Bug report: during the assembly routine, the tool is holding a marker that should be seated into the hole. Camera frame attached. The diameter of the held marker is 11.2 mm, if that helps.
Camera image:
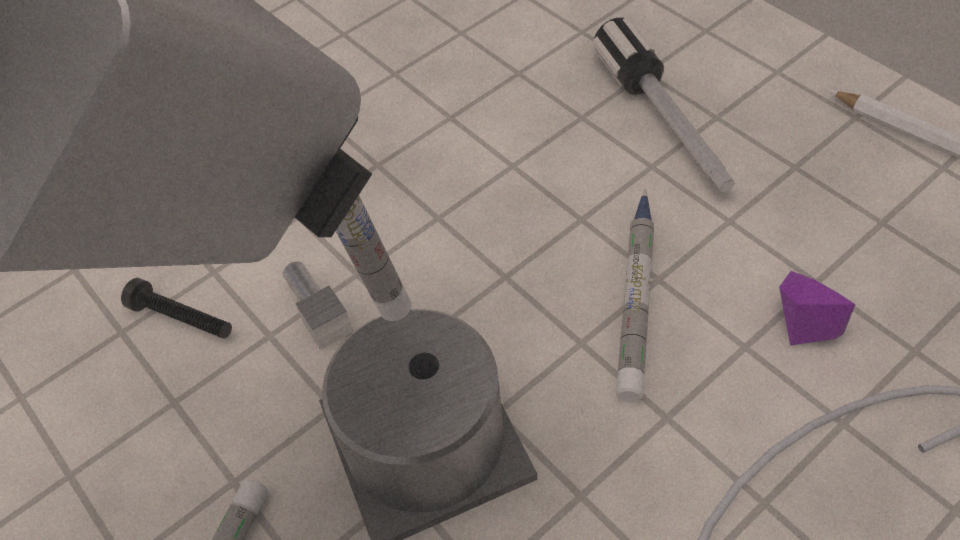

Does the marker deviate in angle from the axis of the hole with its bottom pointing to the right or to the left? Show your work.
Bottom at x=396, y=309
30 mm back along its center line: x=368, y=254
If it were straight, that would be at x=382, y=255
The difference has a component of 13.9 px to the left
At about 3.2 px/mm, that's 13.9 / 3.2 = 4.3 mm
Its tail end leans asin(4.3 / 30) = 8° that way, so its bottom points to the right
Answer: Right
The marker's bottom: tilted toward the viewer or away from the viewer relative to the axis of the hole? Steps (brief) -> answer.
Bottom at x=396, y=309
30 mm back along its center line: x=368, y=254
If it were straight, that would be at x=382, y=255
The difference has a component of 5.2 px away from the viewer
At about 2.48 px/mm, that's 5.2 / 2.48 = 2.1 mm
Its tail end leans asin(2.1 / 30) = 4° that way, so its bottom points toward the viewer
Answer: Toward
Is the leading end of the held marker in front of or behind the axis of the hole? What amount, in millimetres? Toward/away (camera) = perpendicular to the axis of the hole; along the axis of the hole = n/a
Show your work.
Bottom at x=396, y=309, hole at x=423, y=366
Gap along the axis ≈ 37.3 mm
Pushed straight in, it lands at x=410, y=364
Its miss has a component of 4.2 px away from the viewer
Scale that way ≈ 2.29 px/mm
Offset = 4.2 / 2.29 = 1.8 mm
Answer: Behind, 1.8 mm
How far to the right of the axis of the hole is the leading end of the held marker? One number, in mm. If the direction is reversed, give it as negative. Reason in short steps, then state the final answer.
Bottom at x=396, y=309, hole at x=423, y=366
Gap along the axis ≈ 37.3 mm
Pushed straight in, it lands at x=410, y=364
Its miss has a component of 12.6 px to the left
Scale that way ≈ 2.69 px/mm
Offset = 12.6 / 2.69 = 4.7 mm
Answer: -4.7
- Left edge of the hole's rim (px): x=408, y=369
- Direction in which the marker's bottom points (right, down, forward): [0.22, 0.61, 0.76]
